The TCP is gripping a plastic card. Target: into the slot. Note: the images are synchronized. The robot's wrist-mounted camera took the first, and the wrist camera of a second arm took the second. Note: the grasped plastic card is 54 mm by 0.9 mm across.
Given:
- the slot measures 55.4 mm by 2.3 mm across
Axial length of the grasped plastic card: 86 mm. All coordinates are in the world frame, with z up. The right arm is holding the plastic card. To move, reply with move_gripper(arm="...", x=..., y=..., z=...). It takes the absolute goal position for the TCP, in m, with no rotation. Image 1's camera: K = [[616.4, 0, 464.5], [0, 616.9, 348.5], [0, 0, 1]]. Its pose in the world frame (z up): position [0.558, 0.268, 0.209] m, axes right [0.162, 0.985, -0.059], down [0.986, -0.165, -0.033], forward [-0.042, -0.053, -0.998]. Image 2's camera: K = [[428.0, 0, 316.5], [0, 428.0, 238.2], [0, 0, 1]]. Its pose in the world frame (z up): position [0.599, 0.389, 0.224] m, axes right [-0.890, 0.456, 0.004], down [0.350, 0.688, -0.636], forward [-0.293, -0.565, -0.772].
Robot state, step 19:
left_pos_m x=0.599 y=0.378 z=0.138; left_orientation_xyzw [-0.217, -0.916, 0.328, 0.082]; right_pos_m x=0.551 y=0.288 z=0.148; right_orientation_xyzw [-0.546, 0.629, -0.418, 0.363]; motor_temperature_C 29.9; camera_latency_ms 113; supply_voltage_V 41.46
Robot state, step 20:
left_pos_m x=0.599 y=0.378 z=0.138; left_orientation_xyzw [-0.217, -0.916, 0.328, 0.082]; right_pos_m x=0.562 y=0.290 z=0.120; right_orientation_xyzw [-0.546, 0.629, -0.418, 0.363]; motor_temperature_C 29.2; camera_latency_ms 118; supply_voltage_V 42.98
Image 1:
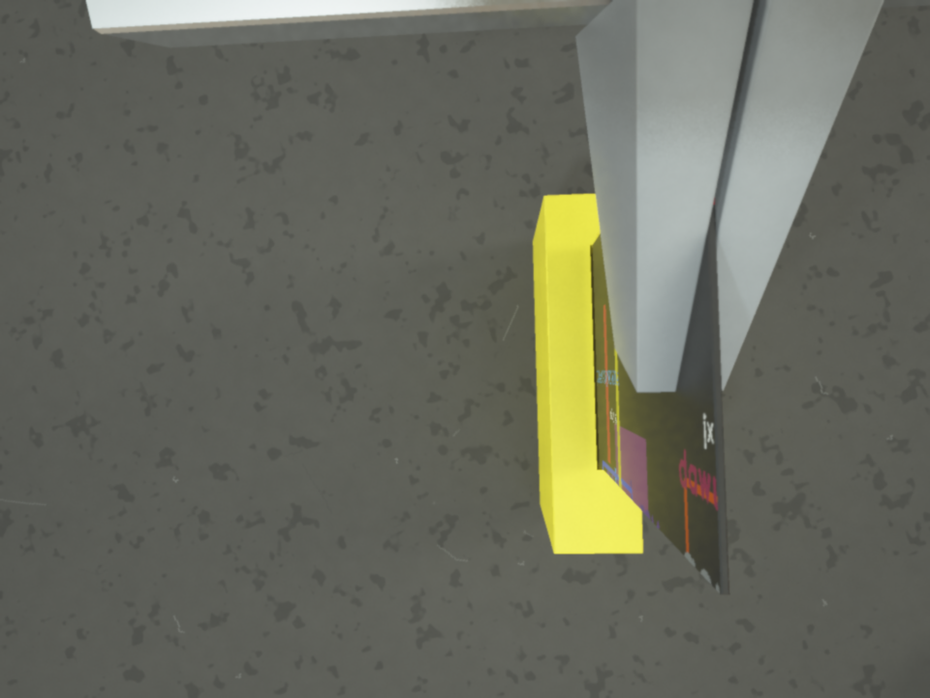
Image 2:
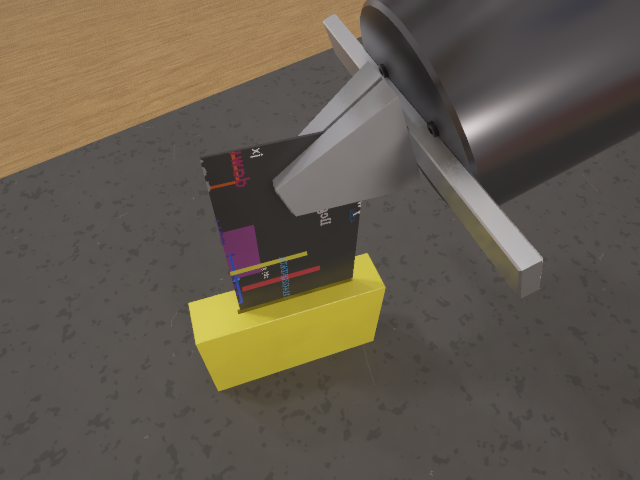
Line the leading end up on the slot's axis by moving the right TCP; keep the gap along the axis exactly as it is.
move_gripper(arm="right", x=0.563, y=0.290, z=0.120)
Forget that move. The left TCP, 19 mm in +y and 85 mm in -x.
move_gripper(arm="left", x=0.514, y=0.397, z=0.138)
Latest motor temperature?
29.2 C
